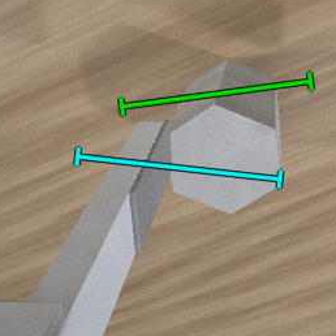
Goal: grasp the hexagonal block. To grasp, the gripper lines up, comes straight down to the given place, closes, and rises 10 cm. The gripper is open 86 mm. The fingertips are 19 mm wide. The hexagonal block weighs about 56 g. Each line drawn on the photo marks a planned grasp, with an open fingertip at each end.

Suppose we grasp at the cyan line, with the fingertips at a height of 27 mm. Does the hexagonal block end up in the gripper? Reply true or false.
false
